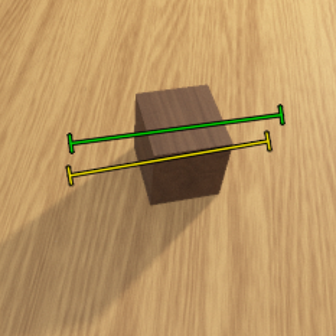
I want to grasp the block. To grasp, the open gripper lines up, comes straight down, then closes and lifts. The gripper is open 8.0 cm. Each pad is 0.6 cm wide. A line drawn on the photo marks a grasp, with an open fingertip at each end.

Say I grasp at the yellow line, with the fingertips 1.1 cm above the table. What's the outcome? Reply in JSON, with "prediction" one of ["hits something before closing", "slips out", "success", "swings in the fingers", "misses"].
{"prediction": "success"}
